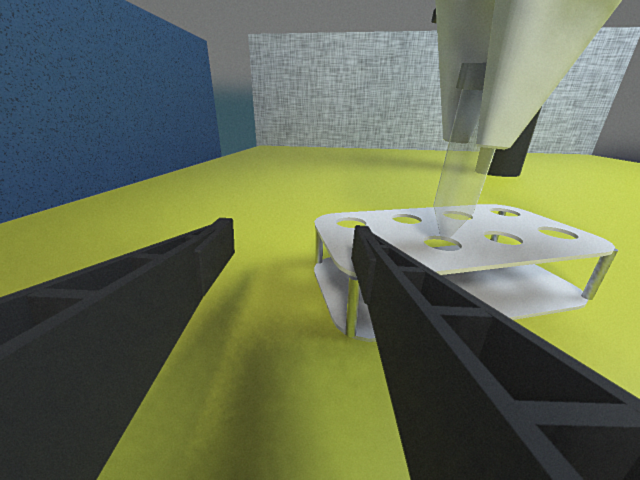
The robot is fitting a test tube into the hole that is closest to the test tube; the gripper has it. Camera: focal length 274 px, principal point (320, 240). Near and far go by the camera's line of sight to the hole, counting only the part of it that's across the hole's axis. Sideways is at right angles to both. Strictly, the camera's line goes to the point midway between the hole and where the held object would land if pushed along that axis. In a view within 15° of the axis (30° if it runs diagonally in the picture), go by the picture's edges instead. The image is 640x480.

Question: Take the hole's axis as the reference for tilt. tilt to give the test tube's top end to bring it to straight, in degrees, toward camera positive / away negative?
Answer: -7°
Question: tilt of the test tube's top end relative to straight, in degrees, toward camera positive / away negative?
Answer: +7°
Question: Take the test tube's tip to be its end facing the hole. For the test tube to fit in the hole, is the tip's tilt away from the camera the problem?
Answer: Yes
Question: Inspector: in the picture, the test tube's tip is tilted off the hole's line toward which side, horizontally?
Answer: Left
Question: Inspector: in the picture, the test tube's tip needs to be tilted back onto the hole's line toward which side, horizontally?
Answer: Right
